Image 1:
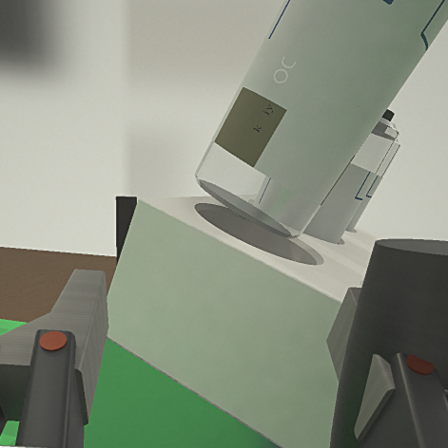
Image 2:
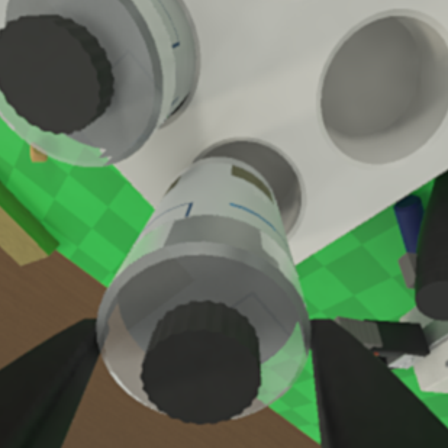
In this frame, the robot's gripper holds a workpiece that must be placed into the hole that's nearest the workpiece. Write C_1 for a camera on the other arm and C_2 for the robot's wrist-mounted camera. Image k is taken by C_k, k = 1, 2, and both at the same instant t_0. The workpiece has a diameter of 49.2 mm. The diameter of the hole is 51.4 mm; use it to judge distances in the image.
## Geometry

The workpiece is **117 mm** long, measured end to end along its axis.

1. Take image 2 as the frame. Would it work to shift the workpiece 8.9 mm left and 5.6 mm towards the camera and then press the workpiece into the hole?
Not yet. That move goes the wrong way. Swing the workpiece's rear end 7° away from the camera, pivoting on its leading end. Move the workpiece 8.9 mm right and 5.6 mm towards the camera. Then slide it straight in.
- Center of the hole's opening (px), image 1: [259, 232]
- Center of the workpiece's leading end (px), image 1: [245, 208]
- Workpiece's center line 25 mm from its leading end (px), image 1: [280, 149]
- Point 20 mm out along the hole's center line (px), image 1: [282, 182]
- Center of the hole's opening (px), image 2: [244, 202]
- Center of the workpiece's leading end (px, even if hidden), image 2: [221, 215]
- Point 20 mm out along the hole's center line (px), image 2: [242, 221]
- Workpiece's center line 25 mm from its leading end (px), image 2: [219, 233]
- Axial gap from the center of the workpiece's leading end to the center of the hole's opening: 5.3 mm
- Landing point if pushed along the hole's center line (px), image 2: [222, 210]
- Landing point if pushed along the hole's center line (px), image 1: [239, 220]
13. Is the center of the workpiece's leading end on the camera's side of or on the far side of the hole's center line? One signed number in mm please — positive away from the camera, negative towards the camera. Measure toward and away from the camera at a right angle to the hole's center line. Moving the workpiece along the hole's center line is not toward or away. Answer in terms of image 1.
5.3
